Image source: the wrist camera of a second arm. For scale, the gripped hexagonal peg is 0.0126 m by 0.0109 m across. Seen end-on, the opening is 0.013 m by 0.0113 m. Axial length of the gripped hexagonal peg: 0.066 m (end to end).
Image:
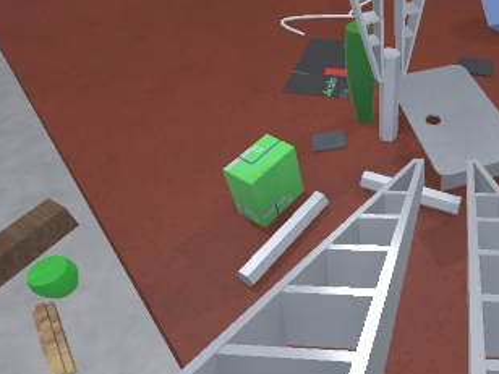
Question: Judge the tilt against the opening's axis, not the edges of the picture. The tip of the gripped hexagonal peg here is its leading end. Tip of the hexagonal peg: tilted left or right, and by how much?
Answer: Left by 2.2°
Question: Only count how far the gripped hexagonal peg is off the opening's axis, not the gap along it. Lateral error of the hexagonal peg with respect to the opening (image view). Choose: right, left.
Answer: Left
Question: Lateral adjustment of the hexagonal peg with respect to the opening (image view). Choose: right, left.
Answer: Right
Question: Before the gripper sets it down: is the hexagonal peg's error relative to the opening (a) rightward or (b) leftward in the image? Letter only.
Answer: b
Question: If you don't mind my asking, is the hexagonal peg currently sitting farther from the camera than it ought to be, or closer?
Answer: closer
